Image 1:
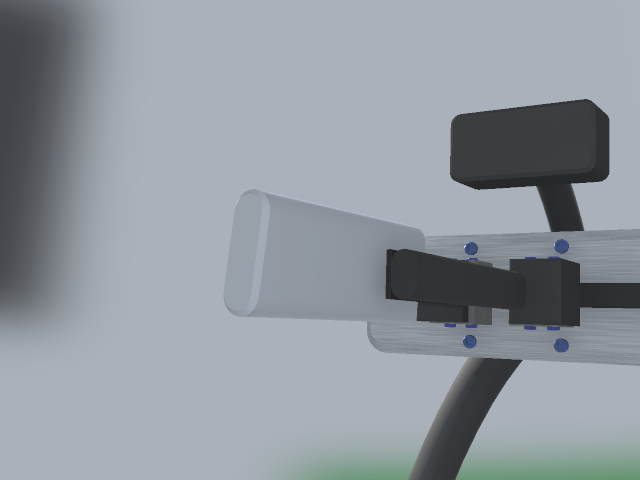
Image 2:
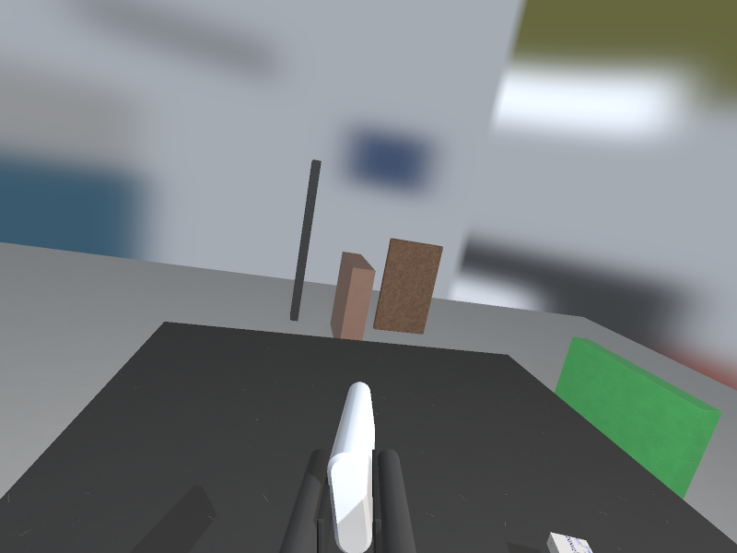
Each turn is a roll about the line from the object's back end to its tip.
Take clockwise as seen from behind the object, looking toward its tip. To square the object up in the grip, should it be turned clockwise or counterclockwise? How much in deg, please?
clockwise, 7°

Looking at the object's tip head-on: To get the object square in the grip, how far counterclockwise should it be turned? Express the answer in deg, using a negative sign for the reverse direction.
7

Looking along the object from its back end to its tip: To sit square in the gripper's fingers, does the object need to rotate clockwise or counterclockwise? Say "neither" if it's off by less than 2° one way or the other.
clockwise

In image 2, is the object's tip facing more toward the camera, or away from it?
away

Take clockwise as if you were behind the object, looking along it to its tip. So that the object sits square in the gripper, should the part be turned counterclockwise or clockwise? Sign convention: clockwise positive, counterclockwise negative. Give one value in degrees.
7

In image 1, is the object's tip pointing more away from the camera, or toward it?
toward
